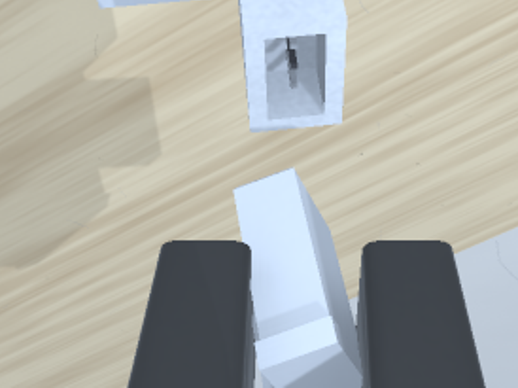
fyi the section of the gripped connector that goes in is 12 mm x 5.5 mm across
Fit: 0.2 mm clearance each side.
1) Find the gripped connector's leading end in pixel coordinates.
(283, 208)
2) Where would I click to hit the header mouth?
(295, 78)
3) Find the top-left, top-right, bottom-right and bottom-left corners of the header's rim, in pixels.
(264, 39), (326, 33), (324, 114), (267, 120)
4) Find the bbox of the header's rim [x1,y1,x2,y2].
[264, 33, 326, 120]
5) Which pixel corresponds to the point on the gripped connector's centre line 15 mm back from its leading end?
(321, 379)
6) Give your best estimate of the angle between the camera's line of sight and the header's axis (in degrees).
51 degrees
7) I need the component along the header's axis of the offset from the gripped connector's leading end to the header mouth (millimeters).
11.4 mm
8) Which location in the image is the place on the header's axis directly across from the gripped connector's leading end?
(310, 180)
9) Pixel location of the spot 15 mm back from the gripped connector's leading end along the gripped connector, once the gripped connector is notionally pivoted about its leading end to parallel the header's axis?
(304, 382)
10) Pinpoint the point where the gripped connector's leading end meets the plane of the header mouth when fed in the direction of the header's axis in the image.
(271, 106)
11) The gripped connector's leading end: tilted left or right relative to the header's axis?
Left
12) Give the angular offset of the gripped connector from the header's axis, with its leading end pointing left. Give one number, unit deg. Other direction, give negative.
+5
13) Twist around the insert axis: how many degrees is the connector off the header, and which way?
17°, counterclockwise
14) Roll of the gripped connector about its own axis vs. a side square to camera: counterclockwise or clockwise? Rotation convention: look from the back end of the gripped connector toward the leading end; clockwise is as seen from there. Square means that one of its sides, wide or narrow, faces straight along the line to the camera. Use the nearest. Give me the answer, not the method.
Counterclockwise
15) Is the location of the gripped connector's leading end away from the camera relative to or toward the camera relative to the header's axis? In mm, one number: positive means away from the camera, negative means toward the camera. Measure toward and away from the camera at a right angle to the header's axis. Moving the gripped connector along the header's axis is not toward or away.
+3.8
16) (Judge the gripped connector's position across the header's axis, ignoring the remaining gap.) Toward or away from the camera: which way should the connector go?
Toward the camera
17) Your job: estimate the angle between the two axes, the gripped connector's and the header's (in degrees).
5 degrees
